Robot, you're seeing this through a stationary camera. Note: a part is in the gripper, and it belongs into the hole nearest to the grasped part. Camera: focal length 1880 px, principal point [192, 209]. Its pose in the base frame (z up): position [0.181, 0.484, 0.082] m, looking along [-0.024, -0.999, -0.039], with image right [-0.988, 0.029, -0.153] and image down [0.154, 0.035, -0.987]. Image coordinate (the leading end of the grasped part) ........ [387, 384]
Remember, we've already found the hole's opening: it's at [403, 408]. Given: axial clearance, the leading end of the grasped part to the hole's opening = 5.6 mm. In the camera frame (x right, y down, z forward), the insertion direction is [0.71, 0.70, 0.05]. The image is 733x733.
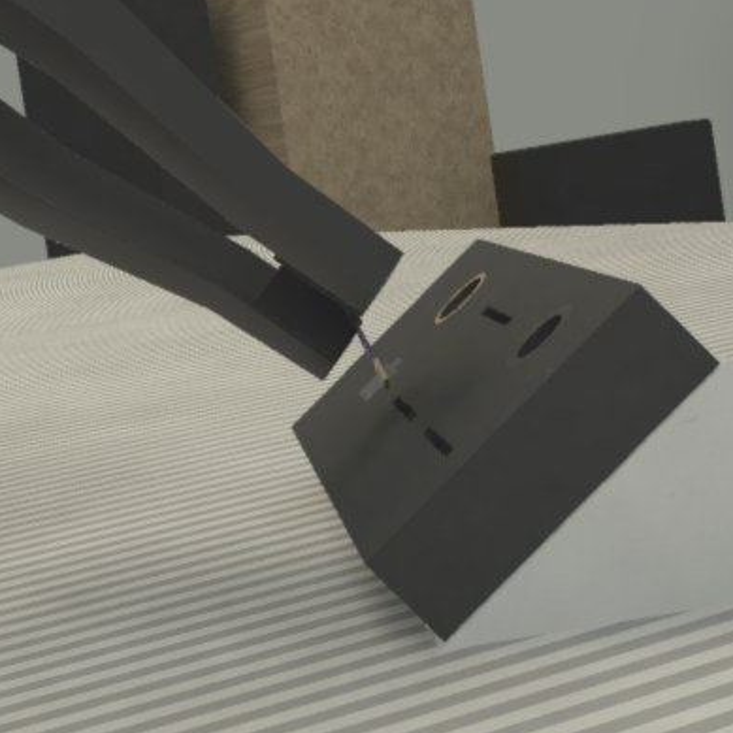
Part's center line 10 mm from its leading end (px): [361, 335]
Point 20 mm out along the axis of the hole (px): [326, 331]
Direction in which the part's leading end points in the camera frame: [0.45, 0.87, -0.20]
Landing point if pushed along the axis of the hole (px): [408, 405]
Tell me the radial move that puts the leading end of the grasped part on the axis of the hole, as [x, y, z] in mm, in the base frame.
[0.8, -1.7, -0.6]
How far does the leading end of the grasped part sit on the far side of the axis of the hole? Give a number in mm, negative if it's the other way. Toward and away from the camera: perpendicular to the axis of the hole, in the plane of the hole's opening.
-1.7
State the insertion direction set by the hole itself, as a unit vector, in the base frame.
[-0.60, 0.00, -0.80]
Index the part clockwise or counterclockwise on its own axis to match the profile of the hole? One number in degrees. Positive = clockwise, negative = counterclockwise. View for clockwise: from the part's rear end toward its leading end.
0
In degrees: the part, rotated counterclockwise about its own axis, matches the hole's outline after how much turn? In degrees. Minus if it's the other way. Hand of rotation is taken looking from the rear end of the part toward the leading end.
0
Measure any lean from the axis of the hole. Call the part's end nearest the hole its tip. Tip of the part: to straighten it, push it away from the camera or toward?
Away
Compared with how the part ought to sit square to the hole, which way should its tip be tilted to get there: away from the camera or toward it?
Away from the camera
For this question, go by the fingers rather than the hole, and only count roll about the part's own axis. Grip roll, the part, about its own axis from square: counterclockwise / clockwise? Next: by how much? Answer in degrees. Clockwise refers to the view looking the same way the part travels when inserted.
Clockwise, 25°
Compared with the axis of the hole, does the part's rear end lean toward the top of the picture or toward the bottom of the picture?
Up
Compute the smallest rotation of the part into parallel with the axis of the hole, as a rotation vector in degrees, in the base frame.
[-12, 18, 9]
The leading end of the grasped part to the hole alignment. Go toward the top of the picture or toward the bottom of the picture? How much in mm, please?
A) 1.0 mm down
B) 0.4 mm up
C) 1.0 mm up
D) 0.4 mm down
A
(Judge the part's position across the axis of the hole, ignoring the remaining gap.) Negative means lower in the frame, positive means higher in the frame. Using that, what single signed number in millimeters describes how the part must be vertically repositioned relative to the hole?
-1.0 mm
